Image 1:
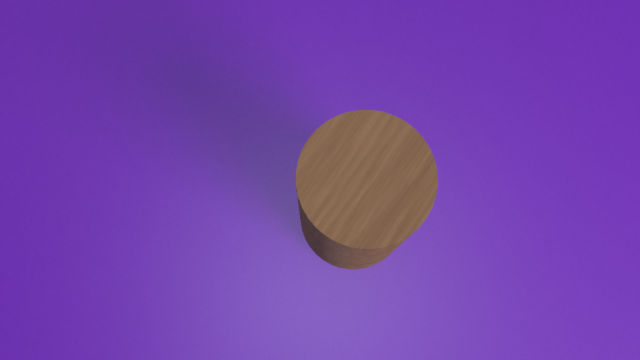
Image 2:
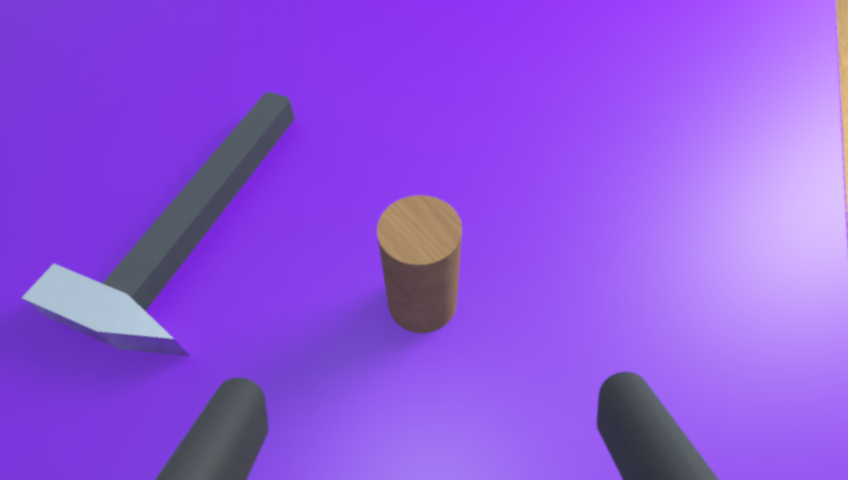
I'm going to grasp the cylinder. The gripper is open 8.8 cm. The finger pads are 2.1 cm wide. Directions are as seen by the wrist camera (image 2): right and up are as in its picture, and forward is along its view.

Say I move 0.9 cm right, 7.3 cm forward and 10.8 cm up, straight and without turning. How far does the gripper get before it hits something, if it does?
All the way
